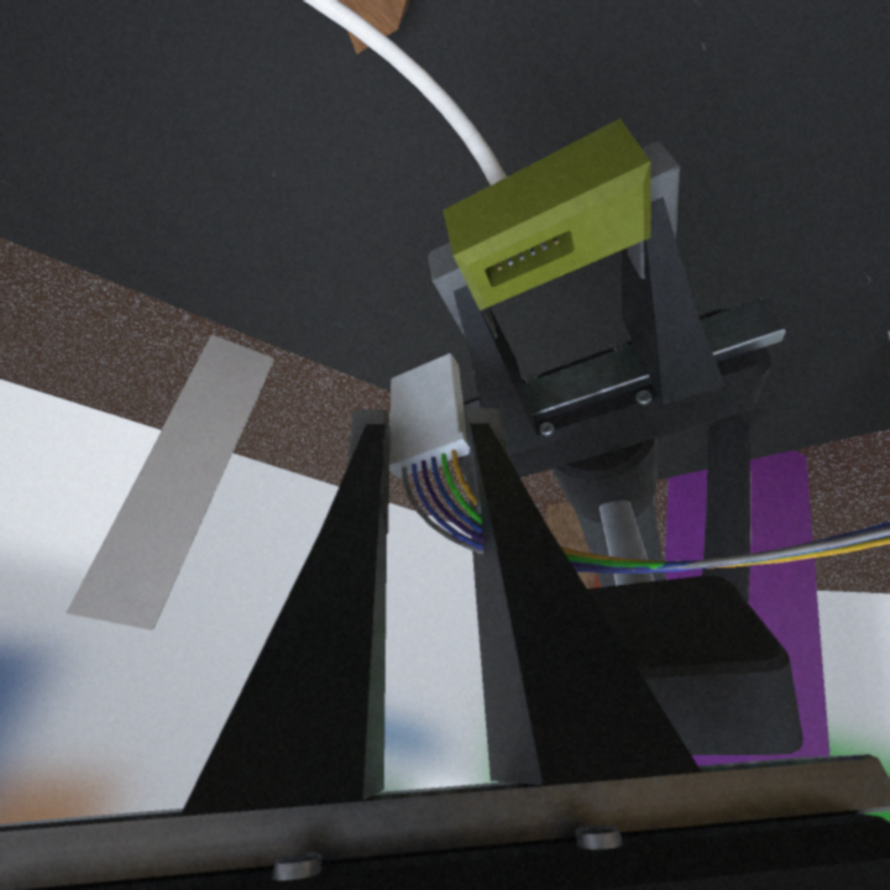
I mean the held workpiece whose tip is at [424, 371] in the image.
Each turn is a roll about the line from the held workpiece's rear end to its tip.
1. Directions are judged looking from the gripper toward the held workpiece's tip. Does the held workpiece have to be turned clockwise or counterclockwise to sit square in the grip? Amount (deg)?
30 degrees clockwise
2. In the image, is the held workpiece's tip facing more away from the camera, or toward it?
away
